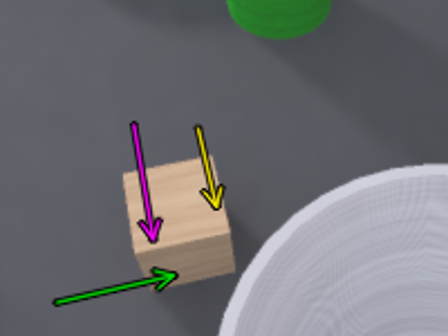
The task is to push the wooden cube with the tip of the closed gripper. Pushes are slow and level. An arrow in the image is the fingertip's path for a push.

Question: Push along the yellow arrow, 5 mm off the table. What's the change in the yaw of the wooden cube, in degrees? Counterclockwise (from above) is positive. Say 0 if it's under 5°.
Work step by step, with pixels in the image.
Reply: The push goes from (198, 127) to (216, 206).
In the image, it goes mostly down.
The center of mass is at (181, 224). Projected to the push's height, it's at (184, 237).
The push's line passes right of the center of mass.
Pushing down, right of the center of mass, turns it clockwise.
Answer: -20
